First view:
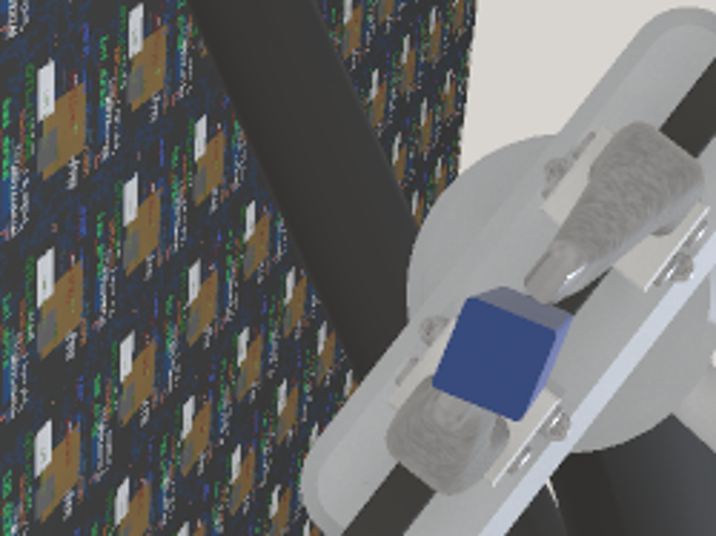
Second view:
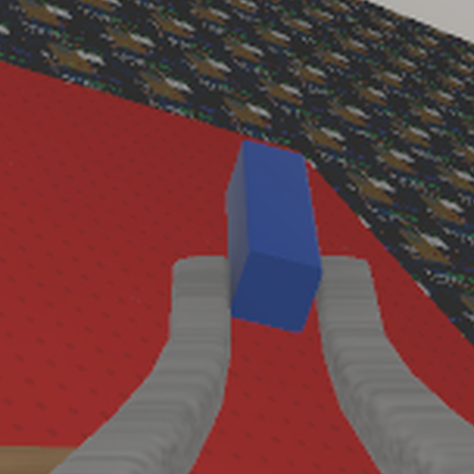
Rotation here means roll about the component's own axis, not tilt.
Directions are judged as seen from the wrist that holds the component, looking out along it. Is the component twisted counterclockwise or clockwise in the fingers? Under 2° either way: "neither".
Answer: clockwise
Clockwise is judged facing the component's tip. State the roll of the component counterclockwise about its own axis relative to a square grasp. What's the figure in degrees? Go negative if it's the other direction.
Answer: 15.7
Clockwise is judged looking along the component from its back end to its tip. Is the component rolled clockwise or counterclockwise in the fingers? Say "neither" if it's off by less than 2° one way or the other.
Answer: clockwise
